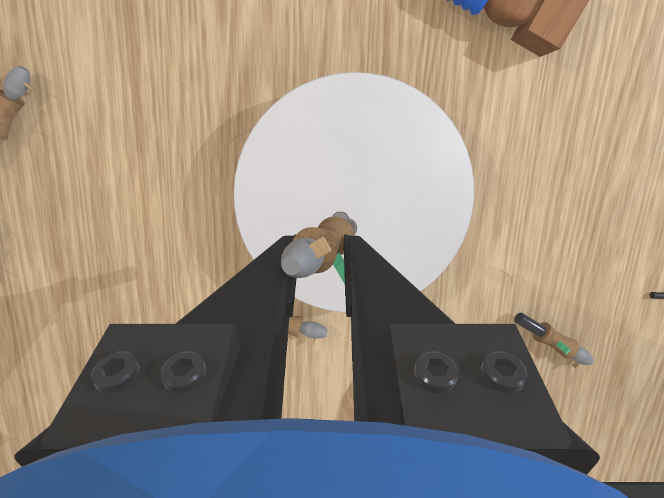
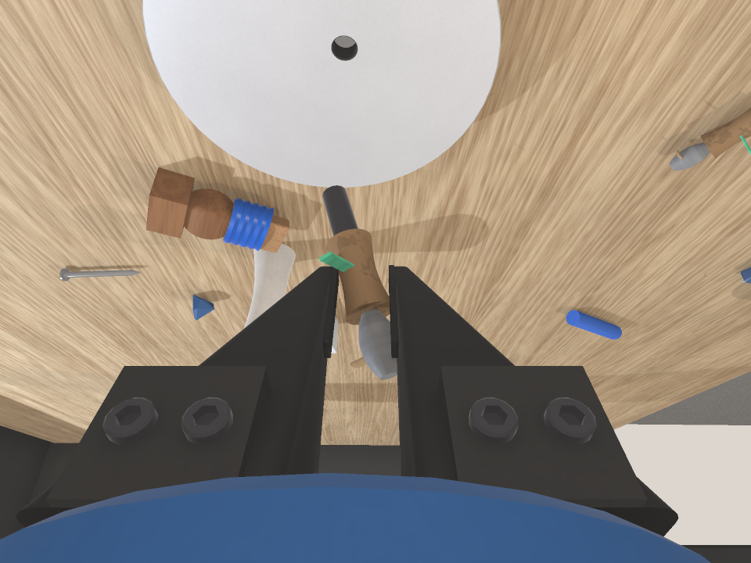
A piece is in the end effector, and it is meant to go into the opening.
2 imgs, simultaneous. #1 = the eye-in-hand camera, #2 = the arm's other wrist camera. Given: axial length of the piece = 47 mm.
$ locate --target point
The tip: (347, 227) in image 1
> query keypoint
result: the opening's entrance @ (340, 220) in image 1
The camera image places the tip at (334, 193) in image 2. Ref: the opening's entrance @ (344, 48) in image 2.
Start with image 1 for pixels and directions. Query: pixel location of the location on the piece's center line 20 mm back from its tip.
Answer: (329, 239)
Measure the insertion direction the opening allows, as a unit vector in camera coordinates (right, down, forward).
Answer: [0.00, -0.26, 0.96]
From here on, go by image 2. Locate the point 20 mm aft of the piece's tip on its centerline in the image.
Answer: (354, 261)
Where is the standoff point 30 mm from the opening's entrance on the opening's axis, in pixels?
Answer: (340, 120)
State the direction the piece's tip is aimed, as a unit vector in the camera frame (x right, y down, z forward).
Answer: [-0.27, -0.86, 0.44]
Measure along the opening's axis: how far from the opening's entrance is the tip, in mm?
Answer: 48 mm
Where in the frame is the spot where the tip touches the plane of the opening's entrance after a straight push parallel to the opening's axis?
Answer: (341, 70)
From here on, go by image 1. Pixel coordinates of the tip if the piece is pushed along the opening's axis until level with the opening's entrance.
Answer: (343, 203)
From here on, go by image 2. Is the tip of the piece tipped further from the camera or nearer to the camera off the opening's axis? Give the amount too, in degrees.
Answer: 1.0° nearer
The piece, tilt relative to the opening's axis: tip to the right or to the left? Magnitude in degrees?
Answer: 16.0° left
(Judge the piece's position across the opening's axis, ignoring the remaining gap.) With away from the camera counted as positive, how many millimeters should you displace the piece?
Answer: -7 mm
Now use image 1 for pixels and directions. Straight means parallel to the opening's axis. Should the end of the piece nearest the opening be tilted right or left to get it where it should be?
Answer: left
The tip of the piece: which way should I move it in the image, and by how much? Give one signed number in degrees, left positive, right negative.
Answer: 15.8°
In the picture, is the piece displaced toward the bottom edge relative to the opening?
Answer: No
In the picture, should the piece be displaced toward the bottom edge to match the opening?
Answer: Yes
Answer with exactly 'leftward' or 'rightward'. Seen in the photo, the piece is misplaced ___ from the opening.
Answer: rightward
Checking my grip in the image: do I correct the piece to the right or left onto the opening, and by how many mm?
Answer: Left, 1 mm
